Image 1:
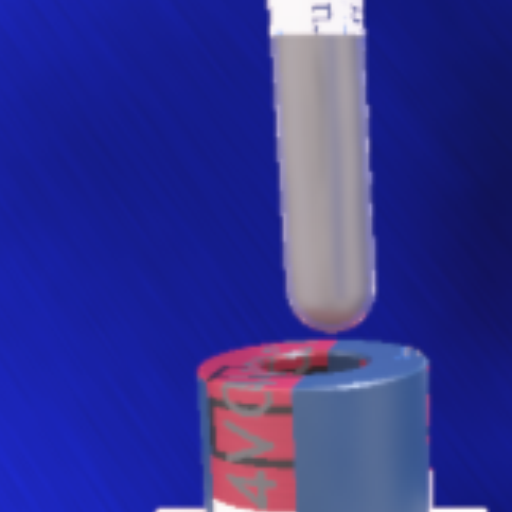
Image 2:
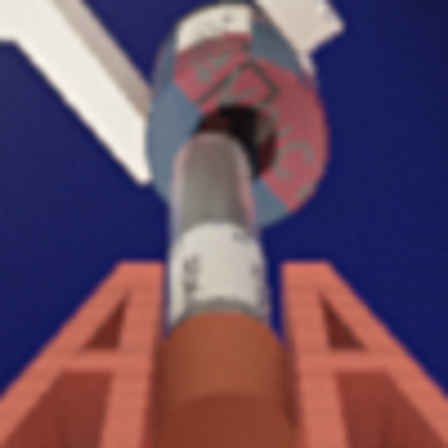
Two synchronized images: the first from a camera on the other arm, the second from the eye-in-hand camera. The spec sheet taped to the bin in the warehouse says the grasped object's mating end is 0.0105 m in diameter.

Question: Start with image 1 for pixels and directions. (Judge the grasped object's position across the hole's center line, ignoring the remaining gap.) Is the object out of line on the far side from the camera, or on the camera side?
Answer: On the camera side, 2.9 mm.

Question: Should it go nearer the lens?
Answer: No

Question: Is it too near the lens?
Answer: Yes

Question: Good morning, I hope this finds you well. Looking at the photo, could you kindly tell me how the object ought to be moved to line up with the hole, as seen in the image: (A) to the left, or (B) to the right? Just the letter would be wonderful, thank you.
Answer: A

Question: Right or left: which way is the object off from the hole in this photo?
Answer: It's off to the right.

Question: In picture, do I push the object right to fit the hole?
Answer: No
